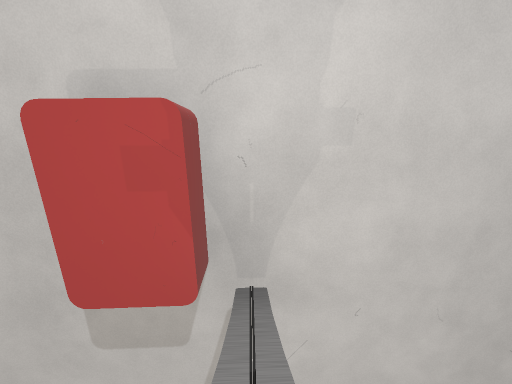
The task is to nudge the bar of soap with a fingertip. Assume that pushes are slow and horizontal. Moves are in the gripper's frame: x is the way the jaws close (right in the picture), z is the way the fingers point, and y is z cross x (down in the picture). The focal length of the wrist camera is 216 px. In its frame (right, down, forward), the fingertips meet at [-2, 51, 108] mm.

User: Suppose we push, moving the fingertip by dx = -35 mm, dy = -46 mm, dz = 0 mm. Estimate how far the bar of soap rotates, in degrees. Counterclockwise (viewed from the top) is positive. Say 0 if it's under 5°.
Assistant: 0
